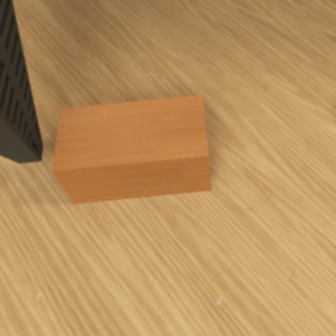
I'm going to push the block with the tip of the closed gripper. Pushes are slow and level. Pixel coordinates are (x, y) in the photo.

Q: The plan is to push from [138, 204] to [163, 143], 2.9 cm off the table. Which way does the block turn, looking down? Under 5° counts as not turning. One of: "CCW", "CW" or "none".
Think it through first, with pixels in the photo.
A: In the photo, it goes mostly up.
The center of mass is at [137, 150]. Projected to the push's height, it's at [134, 139].
The push's line passes right of the center of mass.
Pushing up, right of the center of mass, turns it counterclockwise.
Answer: CCW
